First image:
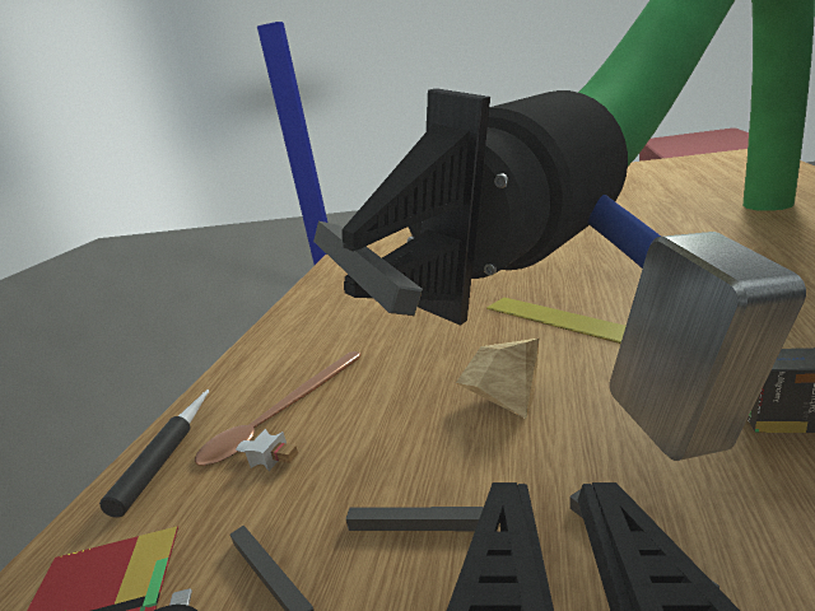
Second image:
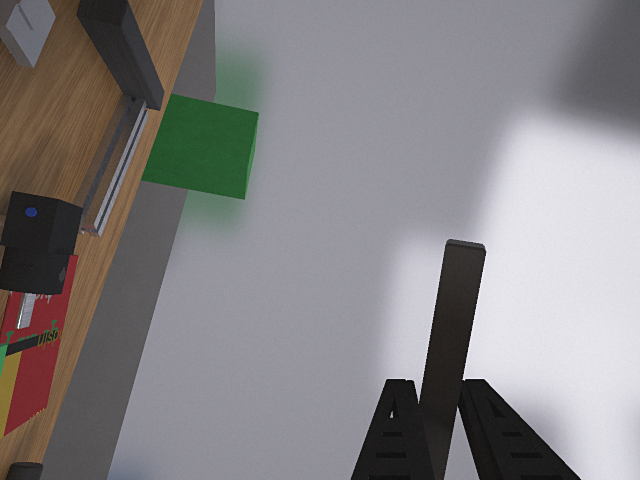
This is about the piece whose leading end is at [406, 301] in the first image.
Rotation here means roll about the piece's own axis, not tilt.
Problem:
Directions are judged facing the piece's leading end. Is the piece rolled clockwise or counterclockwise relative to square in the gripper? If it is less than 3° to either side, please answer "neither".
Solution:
Clockwise
